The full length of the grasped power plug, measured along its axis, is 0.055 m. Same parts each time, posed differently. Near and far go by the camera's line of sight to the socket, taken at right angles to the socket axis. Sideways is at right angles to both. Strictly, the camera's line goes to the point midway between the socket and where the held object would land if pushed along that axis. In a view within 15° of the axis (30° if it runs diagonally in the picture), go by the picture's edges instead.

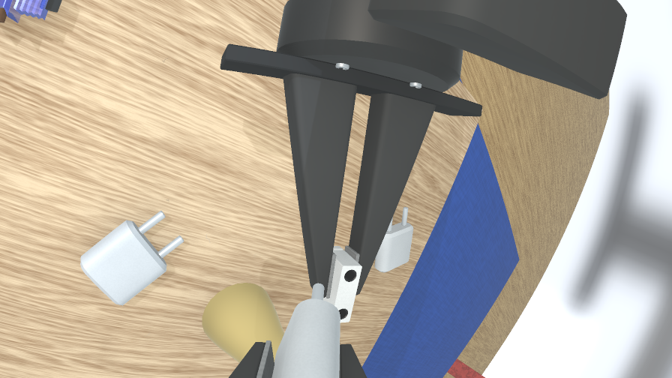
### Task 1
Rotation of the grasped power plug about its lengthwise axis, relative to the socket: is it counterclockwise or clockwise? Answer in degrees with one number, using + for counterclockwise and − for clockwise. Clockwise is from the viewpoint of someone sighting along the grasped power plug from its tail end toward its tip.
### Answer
-8
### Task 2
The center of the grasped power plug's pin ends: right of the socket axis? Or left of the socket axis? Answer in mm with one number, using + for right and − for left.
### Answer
-14
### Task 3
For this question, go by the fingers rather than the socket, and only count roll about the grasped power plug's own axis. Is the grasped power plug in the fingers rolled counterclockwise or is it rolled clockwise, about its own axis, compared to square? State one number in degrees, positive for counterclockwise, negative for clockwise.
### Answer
-21
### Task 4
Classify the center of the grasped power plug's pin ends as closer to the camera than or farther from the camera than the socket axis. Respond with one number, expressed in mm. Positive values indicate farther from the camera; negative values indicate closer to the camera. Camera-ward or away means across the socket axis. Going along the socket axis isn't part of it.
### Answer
-12
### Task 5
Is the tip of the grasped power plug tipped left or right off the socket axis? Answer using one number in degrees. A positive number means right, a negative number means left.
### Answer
24
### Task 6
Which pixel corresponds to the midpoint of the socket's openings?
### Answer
(346, 295)
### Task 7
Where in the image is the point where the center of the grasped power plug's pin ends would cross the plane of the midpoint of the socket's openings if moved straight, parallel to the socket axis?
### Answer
(305, 297)

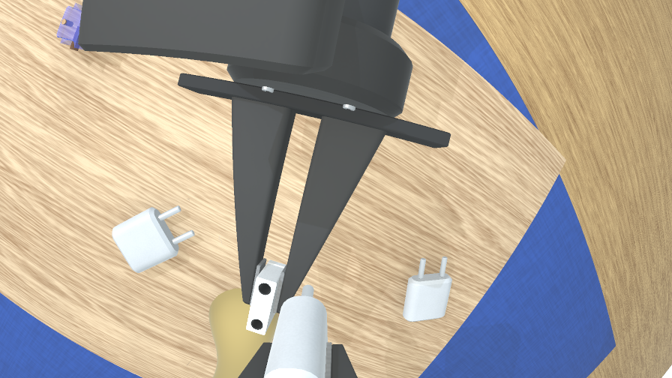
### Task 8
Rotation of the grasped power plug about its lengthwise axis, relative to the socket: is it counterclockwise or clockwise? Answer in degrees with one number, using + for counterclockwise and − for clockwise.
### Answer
16
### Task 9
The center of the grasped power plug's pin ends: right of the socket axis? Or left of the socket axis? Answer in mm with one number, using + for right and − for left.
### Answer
19
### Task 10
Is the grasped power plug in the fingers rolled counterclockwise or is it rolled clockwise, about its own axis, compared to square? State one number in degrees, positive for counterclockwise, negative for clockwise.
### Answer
0
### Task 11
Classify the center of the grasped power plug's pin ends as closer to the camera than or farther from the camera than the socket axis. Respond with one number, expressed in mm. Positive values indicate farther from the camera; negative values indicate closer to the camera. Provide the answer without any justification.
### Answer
-16
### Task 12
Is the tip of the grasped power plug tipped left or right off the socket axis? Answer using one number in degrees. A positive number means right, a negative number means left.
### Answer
-6
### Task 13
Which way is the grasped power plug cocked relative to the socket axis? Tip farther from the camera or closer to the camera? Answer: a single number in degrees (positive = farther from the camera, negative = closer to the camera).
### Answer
-6
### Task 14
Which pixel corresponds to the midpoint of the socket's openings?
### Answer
(260, 307)
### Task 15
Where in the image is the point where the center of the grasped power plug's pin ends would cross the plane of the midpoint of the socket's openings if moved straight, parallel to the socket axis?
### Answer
(312, 296)

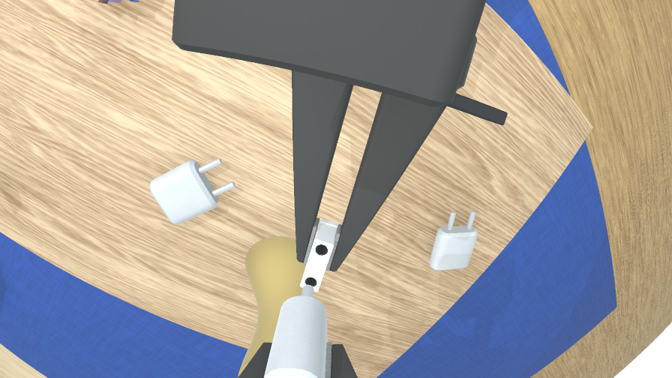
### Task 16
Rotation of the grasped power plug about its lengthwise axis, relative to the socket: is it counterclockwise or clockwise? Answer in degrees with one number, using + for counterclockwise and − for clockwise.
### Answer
17
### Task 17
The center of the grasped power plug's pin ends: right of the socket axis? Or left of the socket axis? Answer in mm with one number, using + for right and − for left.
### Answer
2
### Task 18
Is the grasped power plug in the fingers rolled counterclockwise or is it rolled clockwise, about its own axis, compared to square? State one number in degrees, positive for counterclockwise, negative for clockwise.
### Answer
0
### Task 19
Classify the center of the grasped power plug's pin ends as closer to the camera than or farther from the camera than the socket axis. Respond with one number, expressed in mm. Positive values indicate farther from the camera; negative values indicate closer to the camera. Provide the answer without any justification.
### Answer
1
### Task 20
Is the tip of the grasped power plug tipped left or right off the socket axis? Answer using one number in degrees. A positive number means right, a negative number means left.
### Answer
-4
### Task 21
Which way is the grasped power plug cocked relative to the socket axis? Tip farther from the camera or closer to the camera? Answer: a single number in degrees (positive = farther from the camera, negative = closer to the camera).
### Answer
5
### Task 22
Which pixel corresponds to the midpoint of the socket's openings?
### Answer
(316, 266)
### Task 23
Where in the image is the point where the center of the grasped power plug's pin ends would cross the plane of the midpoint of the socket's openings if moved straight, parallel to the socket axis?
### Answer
(319, 269)

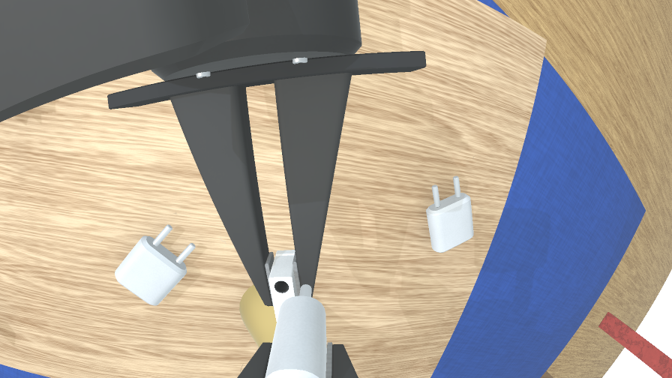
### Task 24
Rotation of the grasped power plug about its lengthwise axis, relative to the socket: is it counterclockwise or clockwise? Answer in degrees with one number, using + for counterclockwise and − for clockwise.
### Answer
-3
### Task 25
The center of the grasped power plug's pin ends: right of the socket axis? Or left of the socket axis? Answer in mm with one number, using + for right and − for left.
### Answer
9
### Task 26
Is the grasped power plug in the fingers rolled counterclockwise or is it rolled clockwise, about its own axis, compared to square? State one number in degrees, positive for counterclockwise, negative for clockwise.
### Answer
0
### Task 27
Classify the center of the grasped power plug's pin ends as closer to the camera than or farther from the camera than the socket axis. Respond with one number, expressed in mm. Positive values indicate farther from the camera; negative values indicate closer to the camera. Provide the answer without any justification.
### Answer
-2
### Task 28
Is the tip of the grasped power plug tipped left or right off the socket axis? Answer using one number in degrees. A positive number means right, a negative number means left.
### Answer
0
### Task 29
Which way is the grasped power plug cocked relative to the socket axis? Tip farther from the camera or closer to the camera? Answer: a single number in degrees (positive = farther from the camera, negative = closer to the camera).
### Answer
1
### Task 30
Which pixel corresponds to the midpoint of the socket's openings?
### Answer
(284, 306)
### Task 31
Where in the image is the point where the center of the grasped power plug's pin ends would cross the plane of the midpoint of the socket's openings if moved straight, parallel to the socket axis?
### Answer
(307, 305)

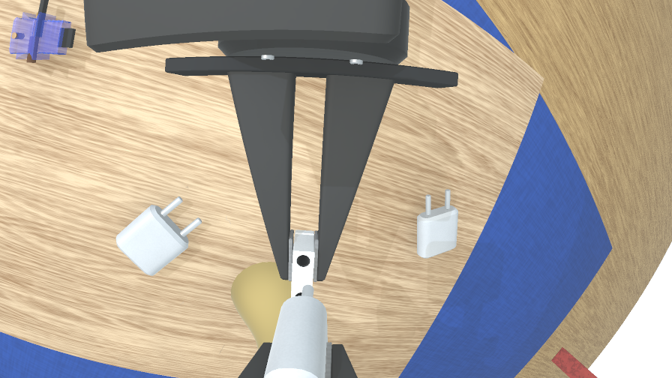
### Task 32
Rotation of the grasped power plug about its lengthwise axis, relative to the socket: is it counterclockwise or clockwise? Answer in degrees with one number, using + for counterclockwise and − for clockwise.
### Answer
6
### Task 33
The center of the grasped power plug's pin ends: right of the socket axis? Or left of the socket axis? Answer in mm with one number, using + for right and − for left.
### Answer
3
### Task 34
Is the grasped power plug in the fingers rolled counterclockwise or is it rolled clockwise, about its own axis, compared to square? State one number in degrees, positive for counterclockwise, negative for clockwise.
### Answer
0
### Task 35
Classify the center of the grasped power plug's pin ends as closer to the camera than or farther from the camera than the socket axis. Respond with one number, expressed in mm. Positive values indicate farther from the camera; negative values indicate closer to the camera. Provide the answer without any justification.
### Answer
3
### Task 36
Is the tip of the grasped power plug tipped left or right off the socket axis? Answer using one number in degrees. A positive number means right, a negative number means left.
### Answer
4
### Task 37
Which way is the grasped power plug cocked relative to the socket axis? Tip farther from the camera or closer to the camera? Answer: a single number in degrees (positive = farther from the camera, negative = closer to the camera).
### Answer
0
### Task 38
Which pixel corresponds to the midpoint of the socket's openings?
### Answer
(302, 280)
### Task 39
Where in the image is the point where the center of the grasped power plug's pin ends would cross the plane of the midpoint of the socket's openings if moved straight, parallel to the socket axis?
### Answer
(309, 285)
